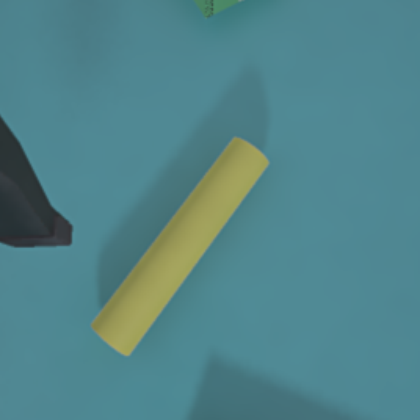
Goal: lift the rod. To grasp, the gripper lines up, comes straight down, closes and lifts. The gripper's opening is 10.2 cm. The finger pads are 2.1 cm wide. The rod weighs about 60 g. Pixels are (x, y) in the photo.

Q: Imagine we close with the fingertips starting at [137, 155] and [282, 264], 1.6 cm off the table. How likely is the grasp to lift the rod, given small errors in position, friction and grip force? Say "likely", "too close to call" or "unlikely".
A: too close to call
